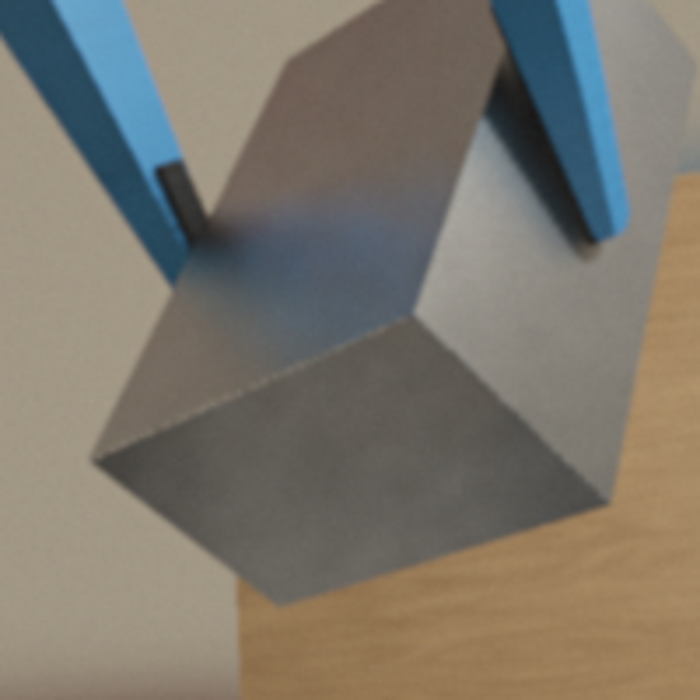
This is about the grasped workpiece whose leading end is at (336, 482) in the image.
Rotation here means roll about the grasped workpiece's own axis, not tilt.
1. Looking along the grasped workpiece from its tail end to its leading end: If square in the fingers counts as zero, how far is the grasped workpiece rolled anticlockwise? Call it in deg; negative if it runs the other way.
-5
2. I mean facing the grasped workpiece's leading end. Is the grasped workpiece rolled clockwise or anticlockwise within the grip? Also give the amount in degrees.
5 degrees anticlockwise
